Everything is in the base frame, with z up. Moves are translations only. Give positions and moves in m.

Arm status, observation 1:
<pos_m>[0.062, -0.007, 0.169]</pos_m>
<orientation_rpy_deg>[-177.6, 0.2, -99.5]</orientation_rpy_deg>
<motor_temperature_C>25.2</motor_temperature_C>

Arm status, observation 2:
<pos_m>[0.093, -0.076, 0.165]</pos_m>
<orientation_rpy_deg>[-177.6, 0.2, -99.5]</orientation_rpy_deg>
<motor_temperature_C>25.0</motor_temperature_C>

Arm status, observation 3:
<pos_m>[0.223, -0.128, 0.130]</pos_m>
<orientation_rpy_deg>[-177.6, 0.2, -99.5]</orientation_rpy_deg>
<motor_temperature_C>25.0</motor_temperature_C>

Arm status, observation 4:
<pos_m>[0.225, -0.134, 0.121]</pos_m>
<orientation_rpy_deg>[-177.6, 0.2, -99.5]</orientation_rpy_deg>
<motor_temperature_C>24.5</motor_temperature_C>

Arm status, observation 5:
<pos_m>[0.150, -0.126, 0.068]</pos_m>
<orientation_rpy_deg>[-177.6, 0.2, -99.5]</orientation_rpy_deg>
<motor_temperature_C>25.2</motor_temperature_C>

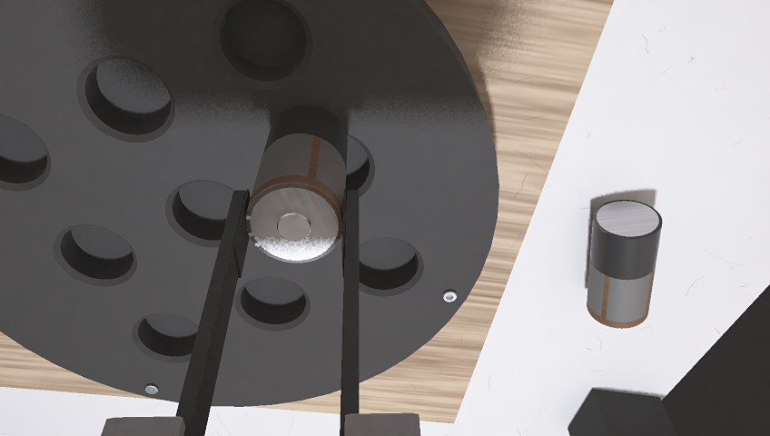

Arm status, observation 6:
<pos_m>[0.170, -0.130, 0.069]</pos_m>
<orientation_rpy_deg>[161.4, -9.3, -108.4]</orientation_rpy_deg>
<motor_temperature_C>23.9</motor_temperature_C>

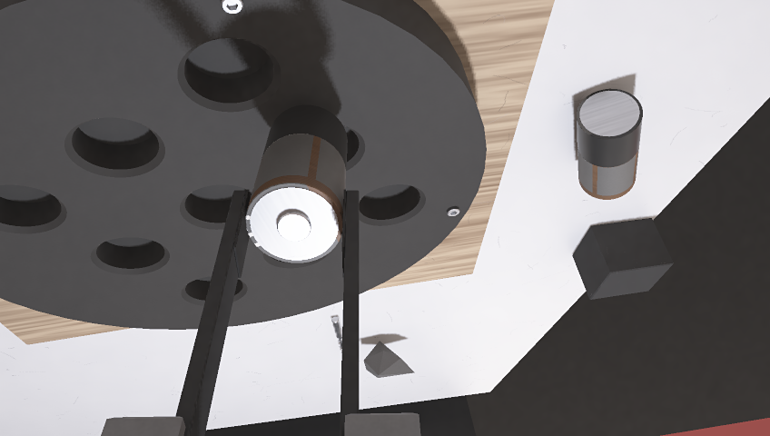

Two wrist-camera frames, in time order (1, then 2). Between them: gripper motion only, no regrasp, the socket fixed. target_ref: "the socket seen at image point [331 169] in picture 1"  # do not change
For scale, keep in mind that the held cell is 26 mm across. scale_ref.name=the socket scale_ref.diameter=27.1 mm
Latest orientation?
[161.4, -9.3, -108.4]
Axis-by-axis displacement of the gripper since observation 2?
[0.077, -0.054, -0.096]
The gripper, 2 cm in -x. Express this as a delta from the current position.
[-0.020, 0.000, 0.000]
